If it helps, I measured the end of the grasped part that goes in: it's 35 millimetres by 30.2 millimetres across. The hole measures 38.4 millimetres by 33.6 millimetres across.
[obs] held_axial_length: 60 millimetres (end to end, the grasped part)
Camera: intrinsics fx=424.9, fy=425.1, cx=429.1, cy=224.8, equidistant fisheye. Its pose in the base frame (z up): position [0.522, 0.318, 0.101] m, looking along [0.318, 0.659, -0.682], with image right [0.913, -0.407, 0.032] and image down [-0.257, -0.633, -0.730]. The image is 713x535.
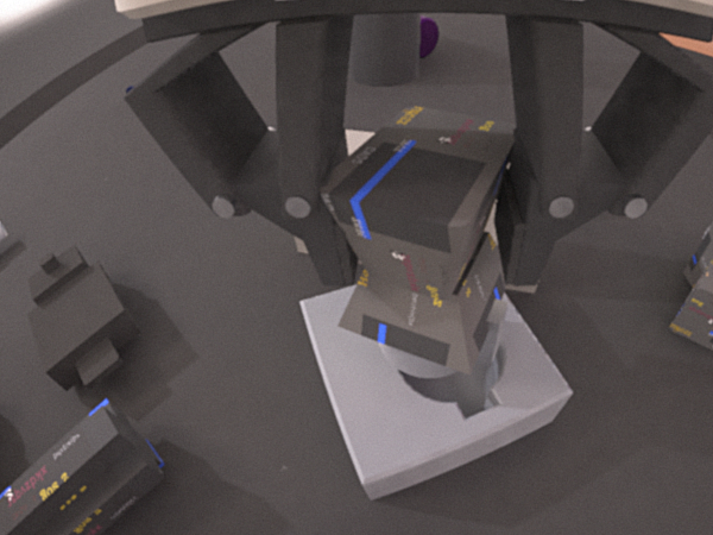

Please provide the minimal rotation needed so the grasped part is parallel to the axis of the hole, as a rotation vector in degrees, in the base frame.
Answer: [5, 0, 0]
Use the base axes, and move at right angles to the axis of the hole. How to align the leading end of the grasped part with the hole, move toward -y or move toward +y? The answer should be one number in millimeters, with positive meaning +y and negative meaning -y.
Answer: -3
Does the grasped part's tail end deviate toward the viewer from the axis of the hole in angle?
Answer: no
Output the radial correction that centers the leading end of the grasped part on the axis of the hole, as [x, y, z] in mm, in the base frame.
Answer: [6.1, -2.8, 0.0]
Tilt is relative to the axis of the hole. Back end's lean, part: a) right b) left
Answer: b
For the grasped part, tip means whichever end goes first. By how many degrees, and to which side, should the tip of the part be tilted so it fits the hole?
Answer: 2° to the left
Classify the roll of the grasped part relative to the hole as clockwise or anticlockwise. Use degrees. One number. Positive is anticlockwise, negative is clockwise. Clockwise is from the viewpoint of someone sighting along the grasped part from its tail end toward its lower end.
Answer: +43
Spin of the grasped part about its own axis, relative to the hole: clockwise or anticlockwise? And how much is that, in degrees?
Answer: 43° anticlockwise
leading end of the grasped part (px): (430, 336)
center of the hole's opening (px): (450, 352)
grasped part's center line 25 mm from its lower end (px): (430, 277)
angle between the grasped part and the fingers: 0°
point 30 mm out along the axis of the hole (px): (459, 294)
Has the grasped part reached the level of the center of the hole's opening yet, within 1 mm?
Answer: no
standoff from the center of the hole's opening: 9 mm
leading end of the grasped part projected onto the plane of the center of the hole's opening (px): (429, 352)
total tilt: 5°
